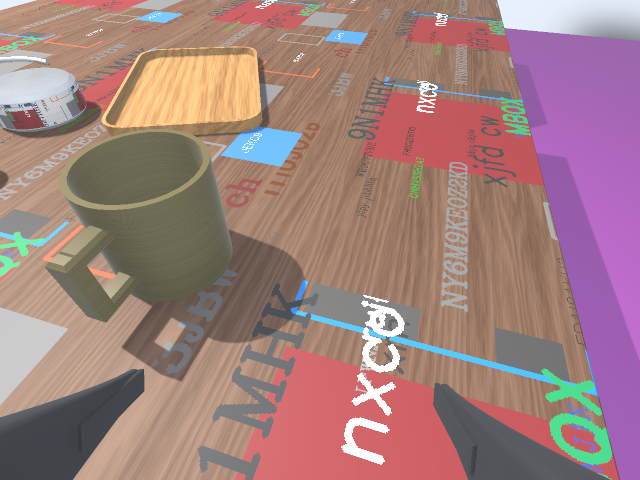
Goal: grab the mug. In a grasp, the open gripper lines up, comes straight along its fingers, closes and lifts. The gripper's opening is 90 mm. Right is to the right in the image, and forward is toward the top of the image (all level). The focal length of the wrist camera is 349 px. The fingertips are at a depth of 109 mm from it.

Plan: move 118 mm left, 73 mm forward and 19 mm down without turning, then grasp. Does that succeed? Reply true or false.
true
